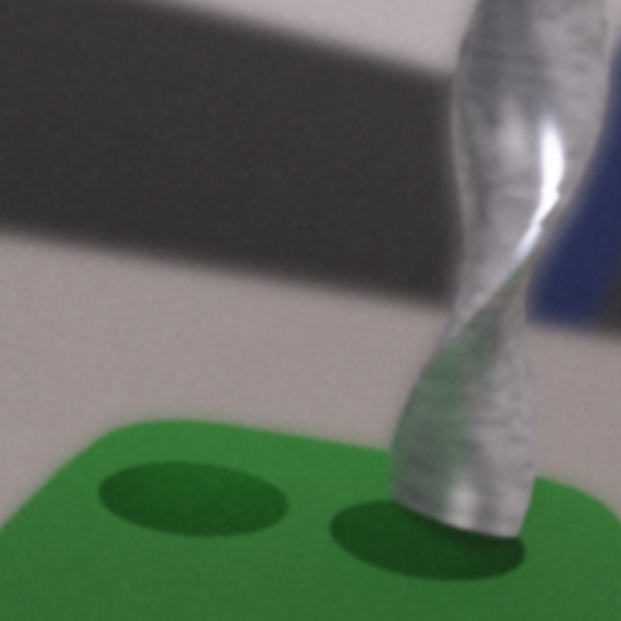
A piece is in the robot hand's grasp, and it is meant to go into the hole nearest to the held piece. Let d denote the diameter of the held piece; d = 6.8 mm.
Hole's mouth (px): [427, 537]
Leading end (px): [452, 512]
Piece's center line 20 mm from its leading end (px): [530, 79]
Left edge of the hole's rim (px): [329, 523]
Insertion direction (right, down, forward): [-0.09, 0.94, 0.33]
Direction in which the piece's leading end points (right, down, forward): [-0.14, 0.95, 0.27]
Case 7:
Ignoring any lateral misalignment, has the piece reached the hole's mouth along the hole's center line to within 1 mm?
Yes
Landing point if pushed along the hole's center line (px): [451, 518]
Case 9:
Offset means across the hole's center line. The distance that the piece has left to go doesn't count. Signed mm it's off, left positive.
-1.0 mm
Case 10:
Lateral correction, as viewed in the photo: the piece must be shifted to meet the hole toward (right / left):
Left
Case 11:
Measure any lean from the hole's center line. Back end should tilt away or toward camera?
toward
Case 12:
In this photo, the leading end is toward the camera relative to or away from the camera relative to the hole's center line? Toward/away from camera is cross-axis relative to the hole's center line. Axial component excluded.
Away
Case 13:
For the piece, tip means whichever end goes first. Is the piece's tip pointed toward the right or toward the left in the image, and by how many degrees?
Toward the left, 2°
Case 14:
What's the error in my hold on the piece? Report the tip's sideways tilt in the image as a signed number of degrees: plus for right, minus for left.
-2°
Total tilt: 4°
